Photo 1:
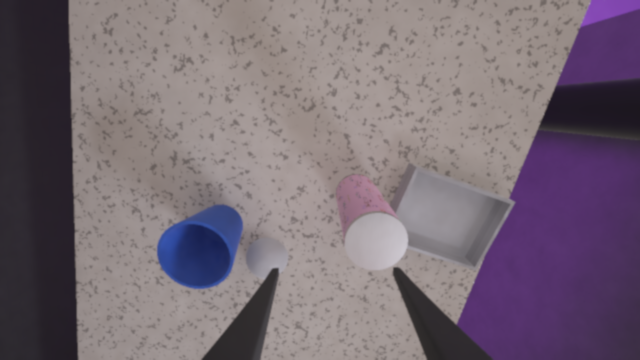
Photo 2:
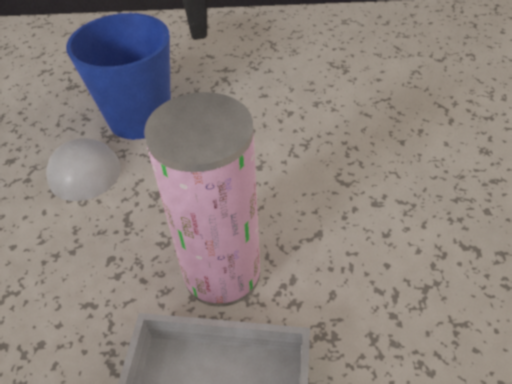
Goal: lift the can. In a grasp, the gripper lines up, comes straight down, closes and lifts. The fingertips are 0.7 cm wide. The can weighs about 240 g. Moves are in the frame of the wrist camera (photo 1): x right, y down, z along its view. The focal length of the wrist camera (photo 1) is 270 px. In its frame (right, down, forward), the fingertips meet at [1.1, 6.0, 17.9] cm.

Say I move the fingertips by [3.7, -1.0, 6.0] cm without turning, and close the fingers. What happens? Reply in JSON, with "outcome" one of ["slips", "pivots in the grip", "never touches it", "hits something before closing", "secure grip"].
{"outcome": "secure grip"}

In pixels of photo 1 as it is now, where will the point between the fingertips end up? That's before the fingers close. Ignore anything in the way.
[374, 237]

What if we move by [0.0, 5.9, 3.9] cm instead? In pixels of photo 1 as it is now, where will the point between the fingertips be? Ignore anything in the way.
[333, 328]

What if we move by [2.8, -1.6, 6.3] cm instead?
[362, 229]

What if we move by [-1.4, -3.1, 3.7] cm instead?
[316, 216]

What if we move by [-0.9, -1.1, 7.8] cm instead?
[322, 232]
